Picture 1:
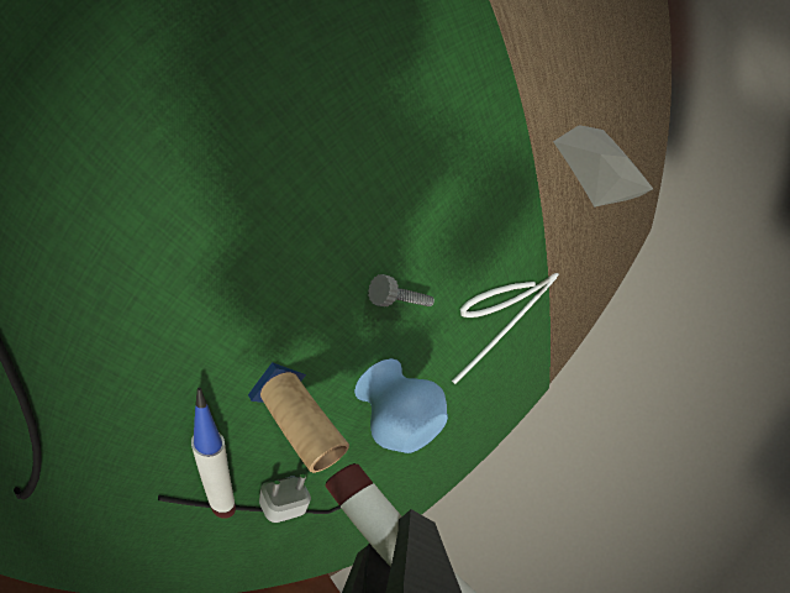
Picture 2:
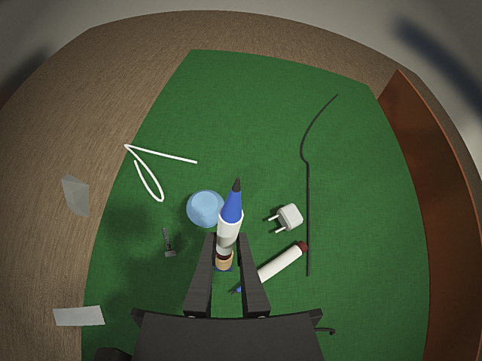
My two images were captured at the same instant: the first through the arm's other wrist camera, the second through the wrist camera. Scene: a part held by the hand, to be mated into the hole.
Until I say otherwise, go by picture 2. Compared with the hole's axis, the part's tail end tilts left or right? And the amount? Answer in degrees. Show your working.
Leading end at [223, 251]
50 mm back along its center line: [227, 231]
If it were straight, that would be at [224, 232]
The difference has a component of 3.3 px right
At about 1.22 px/mm, that's 3.3 / 1.22 = 2.7 mm
Its tail end leans asin(2.7 / 50) = 3° that way, so its leading end points left
So: 3° right

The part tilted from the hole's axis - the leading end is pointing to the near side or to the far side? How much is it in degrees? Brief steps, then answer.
Leading end at [223, 251]
50 mm back along its center line: [227, 231]
If it were straight, that would be at [224, 232]
The difference has a component of 1.0 px to the far side
At about 1.11 px/mm, that's 1.0 / 1.11 = 0.9 mm
Its tail end leans asin(0.9 / 50) = 1° that way, so its leading end points to the near side
So: 1° to the near side
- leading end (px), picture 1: [340, 473]
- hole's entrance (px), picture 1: [330, 458]
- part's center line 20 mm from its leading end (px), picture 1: [369, 510]
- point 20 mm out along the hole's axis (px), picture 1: [359, 493]
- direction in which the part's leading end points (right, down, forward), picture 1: [-0.63, -0.61, 0.49]
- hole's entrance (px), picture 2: [223, 252]
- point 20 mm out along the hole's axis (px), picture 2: [223, 246]
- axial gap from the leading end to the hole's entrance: 8.5 mm
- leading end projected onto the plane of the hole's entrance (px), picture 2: [223, 253]
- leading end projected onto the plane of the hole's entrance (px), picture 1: [328, 458]
